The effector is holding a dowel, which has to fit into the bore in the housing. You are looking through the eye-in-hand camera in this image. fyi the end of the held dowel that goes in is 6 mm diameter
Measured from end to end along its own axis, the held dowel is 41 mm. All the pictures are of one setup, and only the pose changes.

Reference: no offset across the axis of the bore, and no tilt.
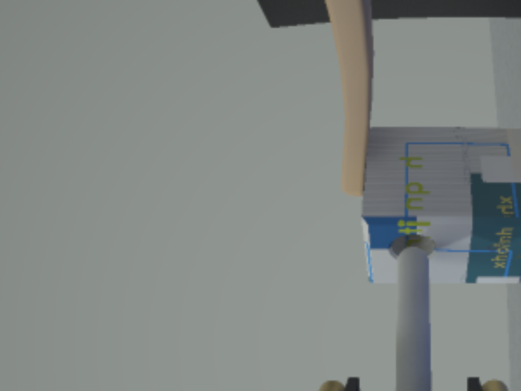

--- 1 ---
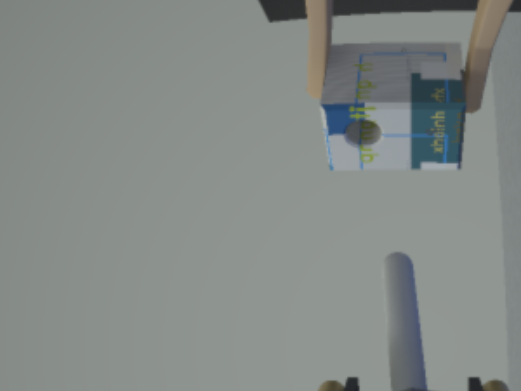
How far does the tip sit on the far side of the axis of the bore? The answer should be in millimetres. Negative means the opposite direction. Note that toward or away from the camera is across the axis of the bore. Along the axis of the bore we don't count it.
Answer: -1.1
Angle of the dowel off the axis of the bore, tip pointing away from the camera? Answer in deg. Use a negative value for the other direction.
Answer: 4
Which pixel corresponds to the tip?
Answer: (396, 255)
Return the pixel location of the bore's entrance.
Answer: (363, 134)
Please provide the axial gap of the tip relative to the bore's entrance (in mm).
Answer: 35.0 mm

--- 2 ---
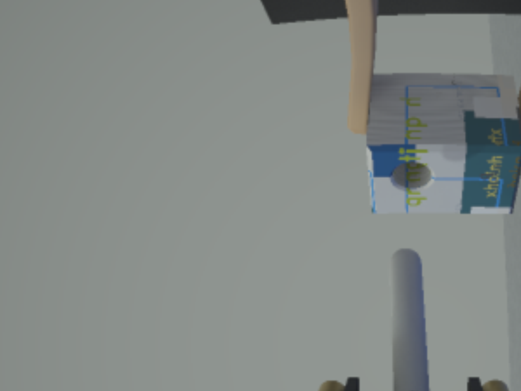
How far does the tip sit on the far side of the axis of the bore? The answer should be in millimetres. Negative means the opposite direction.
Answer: 0.0
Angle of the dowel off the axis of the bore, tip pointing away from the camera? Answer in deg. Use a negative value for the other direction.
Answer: 1
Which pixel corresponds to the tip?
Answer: (405, 251)
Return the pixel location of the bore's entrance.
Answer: (412, 177)
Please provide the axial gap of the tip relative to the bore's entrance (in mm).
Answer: 19.4 mm

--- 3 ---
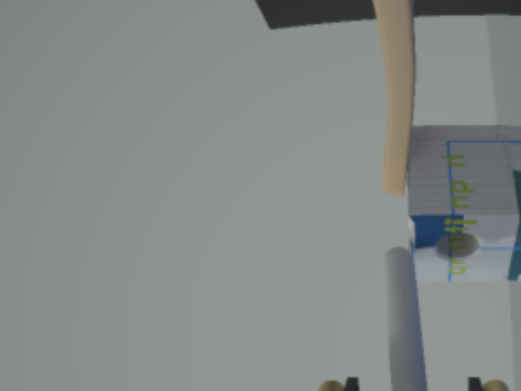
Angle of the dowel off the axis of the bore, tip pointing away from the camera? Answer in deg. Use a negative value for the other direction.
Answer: 0
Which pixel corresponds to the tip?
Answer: (397, 249)
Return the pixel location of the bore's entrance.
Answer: (457, 247)
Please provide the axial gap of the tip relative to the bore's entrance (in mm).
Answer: 0.2 mm

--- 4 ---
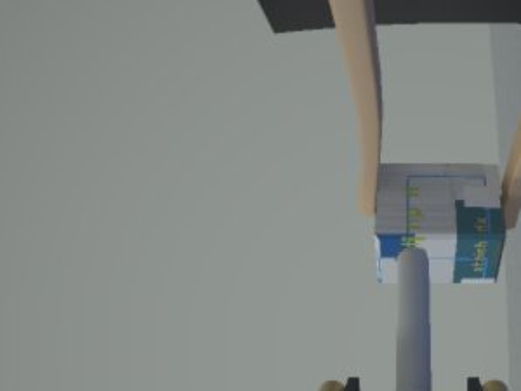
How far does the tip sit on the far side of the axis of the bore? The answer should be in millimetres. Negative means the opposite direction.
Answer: -32.0
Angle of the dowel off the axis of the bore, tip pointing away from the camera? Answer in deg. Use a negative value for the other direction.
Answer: 0
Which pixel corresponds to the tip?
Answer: (413, 249)
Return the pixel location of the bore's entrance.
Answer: (412, 257)
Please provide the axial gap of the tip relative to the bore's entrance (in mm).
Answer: 20.8 mm

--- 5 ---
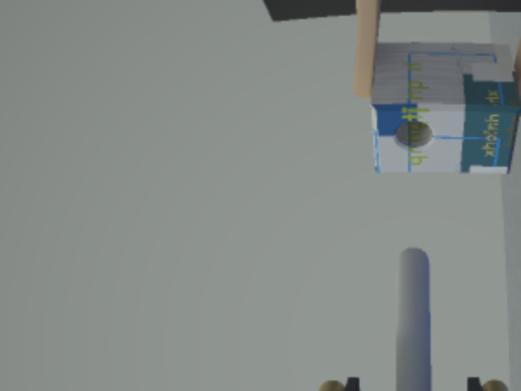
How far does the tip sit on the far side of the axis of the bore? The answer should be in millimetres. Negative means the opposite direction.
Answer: 0.0
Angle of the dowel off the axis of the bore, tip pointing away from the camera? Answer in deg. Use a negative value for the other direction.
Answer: 0
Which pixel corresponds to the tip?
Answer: (413, 250)
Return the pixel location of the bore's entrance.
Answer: (414, 136)
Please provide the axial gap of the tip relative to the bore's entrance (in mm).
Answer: 31.8 mm

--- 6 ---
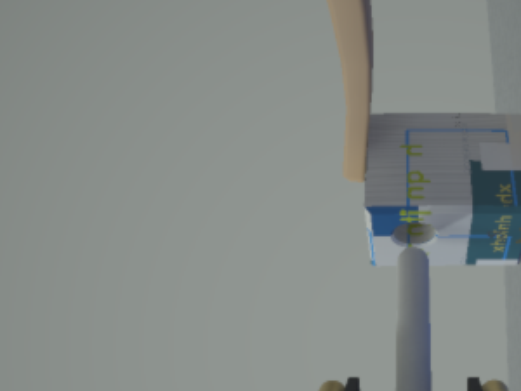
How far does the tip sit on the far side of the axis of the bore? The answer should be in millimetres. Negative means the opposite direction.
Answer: -1.4
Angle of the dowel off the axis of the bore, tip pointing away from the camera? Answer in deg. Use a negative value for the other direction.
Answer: 5
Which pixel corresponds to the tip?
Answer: (413, 249)
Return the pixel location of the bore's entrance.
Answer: (414, 235)
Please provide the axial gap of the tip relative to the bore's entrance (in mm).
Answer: 4.1 mm
